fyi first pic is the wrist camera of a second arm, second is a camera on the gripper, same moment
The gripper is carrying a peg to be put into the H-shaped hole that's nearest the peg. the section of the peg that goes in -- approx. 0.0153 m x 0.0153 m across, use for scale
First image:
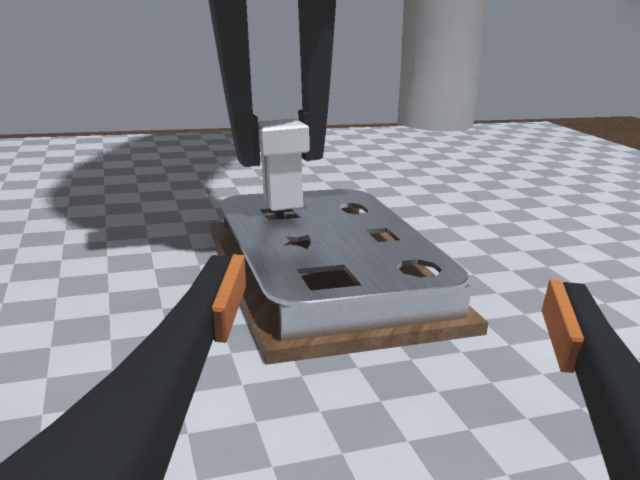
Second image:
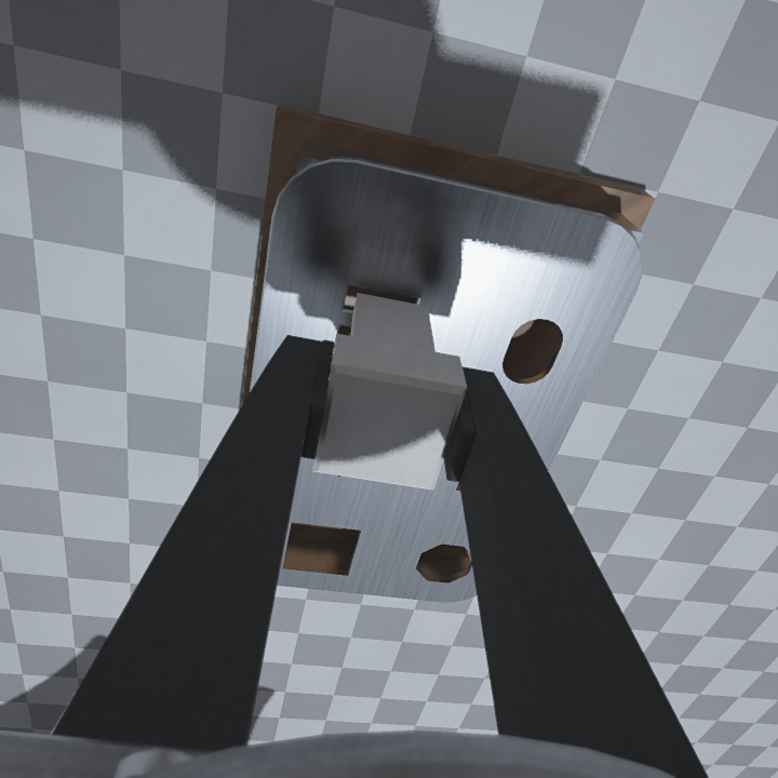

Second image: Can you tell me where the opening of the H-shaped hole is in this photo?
[376, 324]
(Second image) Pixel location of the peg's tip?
[385, 330]
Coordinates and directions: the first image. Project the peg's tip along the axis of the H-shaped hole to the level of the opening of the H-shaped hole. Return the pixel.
[283, 212]
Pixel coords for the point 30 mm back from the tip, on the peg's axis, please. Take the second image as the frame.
[386, 404]
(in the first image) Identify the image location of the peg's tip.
[283, 205]
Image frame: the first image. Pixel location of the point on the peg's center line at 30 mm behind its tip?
[280, 142]
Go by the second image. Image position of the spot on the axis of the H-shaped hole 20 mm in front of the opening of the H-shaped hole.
[379, 372]
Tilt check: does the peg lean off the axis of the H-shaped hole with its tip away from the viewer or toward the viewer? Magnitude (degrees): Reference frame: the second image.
away, 3°
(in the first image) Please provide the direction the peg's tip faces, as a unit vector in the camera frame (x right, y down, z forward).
[0.03, 0.94, 0.34]
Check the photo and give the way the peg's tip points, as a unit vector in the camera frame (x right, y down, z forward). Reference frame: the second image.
[-0.02, -0.51, 0.86]
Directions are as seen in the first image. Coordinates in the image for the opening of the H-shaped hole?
[280, 213]
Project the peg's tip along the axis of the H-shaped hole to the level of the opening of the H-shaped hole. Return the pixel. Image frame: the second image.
[384, 322]
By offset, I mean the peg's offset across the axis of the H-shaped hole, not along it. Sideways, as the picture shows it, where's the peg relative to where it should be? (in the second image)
Too far right
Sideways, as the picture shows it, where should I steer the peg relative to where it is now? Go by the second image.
Further left
